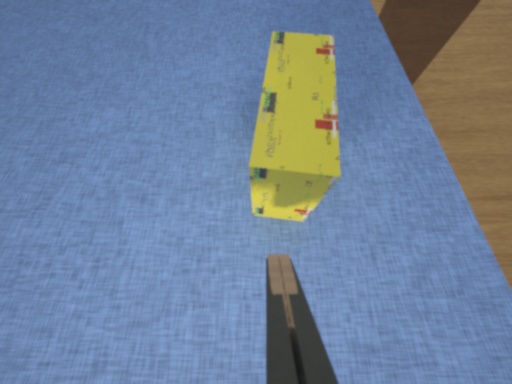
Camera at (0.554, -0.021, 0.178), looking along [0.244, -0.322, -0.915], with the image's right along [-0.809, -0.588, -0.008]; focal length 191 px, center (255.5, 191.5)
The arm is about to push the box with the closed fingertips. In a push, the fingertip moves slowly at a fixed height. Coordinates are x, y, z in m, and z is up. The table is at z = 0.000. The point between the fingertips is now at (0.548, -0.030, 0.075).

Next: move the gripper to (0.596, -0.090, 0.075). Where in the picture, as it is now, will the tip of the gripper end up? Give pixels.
(267, 142)

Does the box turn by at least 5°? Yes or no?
Yes

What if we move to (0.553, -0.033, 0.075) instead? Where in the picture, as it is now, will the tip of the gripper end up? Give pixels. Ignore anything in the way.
(273, 255)

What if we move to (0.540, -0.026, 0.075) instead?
(286, 284)

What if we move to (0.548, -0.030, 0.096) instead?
(282, 266)

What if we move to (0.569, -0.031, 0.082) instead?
(244, 238)

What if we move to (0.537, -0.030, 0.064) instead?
(293, 281)

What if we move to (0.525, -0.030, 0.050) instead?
(305, 293)
